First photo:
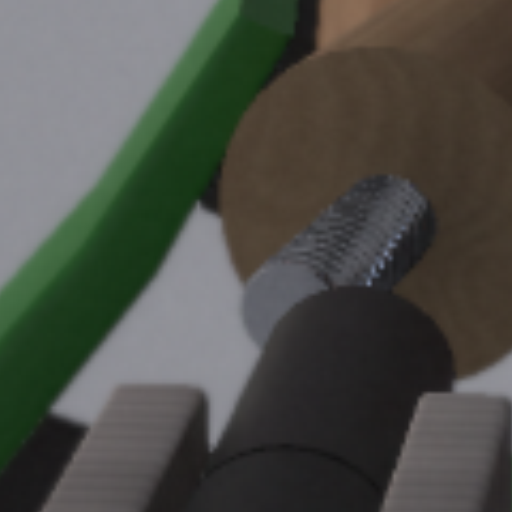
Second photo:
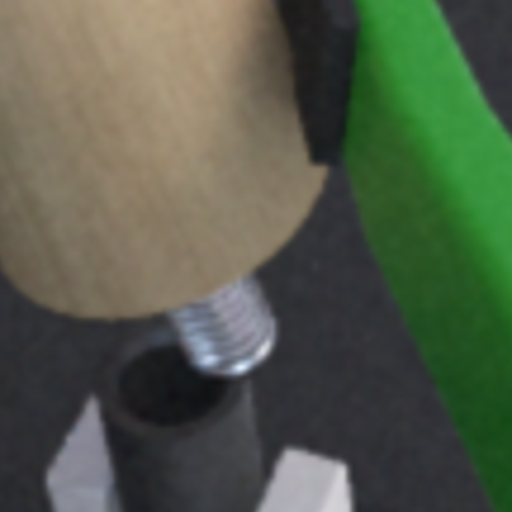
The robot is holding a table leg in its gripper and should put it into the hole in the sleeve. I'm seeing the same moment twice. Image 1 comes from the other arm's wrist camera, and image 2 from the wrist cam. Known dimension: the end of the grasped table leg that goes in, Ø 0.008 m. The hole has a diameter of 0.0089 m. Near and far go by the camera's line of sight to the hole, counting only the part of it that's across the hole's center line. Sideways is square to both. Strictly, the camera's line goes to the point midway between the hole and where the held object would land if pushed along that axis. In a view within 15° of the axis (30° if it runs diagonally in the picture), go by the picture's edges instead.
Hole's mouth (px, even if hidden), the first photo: [359, 371]
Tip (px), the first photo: [291, 315]
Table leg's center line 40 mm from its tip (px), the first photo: [487, 126]
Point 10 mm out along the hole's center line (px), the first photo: [388, 297]
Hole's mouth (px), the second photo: [169, 376]
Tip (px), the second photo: [230, 339]
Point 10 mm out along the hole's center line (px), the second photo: [152, 287]
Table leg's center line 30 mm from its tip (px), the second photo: [102, 61]
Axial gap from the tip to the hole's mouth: 5 mm
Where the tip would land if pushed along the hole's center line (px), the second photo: [237, 381]
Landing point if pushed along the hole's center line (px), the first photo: [274, 351]
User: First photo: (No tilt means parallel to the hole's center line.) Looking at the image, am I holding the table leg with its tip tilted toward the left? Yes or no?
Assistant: Yes
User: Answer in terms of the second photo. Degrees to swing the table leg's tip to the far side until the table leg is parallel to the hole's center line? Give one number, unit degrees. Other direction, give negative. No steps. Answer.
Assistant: 1
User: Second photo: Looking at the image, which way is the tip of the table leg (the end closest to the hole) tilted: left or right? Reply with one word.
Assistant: right
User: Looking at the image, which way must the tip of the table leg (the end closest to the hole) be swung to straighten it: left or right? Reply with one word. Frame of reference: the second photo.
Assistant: left
